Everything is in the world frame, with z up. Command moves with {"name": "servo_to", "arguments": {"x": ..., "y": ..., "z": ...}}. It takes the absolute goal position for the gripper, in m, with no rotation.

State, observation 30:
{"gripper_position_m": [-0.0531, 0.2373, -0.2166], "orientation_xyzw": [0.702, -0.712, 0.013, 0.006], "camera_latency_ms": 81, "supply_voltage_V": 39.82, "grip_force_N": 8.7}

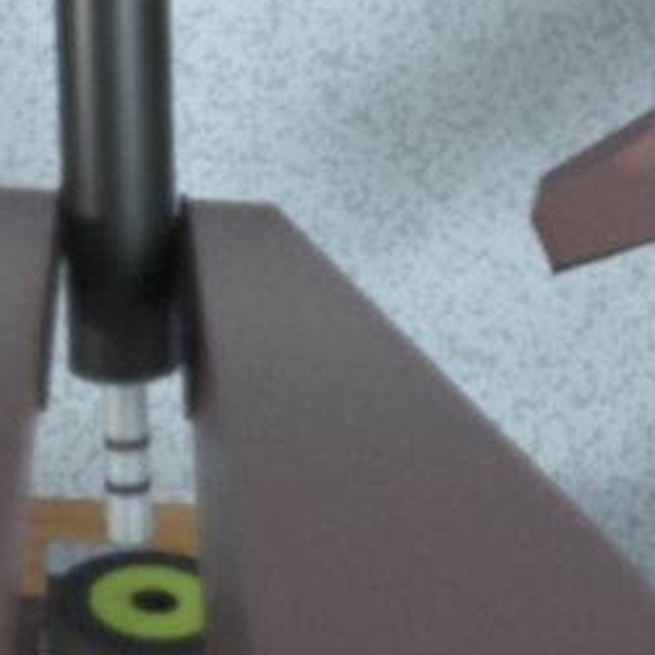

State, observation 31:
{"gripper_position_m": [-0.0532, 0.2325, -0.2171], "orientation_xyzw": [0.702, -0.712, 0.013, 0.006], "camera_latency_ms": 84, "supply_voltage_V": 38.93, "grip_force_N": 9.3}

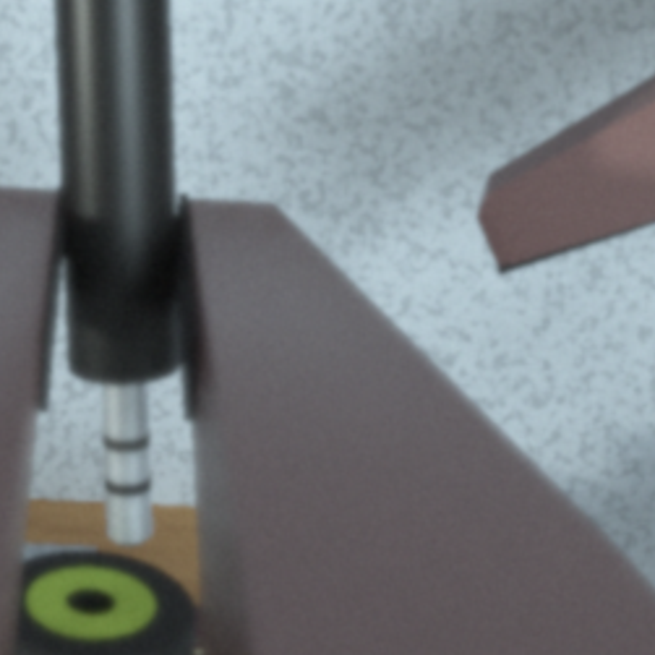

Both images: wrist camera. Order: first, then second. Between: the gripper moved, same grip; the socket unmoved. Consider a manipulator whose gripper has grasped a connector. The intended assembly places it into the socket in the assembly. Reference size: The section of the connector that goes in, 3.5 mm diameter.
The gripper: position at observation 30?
[-0.0531, 0.2373, -0.2166]
